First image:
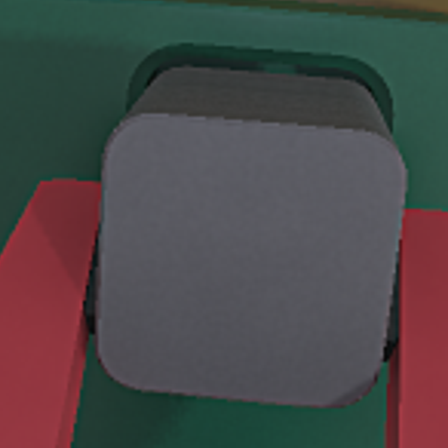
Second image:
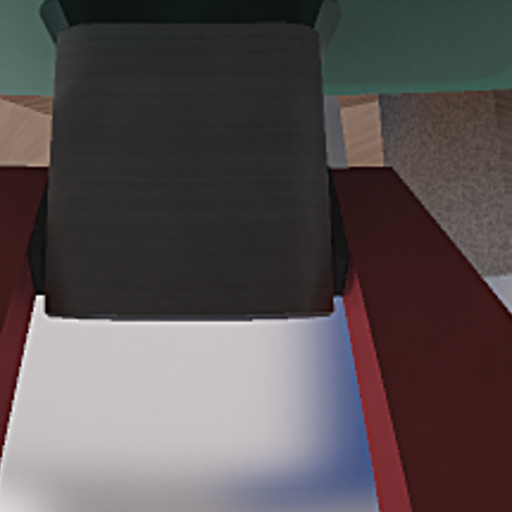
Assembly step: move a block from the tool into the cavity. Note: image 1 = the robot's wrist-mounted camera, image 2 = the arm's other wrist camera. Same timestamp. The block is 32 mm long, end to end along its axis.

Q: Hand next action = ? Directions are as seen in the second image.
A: It's lined up and straight, so guide it straight in.
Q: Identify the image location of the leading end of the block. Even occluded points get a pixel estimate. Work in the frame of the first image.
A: [255, 185]
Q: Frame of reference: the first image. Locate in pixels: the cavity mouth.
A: [254, 180]
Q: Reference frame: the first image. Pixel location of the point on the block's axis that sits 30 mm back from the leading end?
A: [246, 264]
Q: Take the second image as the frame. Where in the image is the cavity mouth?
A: [191, 46]
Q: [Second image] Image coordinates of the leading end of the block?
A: [189, 65]
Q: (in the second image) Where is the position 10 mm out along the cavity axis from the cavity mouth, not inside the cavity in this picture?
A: [191, 122]
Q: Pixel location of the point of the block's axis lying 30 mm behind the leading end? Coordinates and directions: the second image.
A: [190, 307]
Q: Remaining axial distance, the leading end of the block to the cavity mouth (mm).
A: 3 mm
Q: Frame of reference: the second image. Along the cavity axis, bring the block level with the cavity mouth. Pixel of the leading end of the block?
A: [189, 46]
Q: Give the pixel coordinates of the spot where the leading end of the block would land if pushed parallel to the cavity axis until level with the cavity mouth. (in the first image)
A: [256, 180]
